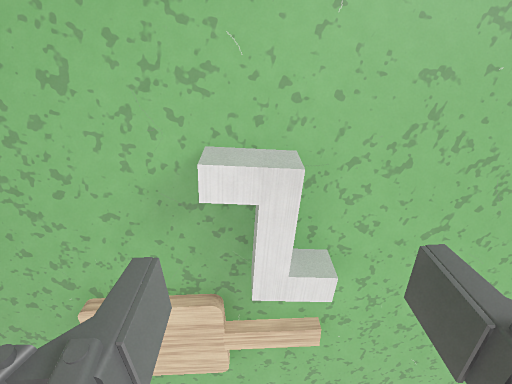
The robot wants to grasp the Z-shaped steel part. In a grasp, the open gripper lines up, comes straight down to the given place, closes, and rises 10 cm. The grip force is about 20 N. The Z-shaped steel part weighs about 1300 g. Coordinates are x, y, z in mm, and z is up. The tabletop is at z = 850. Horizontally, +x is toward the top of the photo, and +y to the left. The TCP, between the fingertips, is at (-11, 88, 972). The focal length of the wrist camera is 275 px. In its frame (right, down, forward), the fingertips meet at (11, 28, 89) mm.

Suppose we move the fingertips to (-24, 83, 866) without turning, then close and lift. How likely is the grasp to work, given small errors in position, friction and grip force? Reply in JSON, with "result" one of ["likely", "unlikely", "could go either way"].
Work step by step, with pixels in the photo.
Open fingertips: (217, 177) and (332, 172)
Their height above the table: 16 mm
Way in: a finger hits the Z-shaped steel part at (216, 202).
Answer: {"result": "unlikely"}
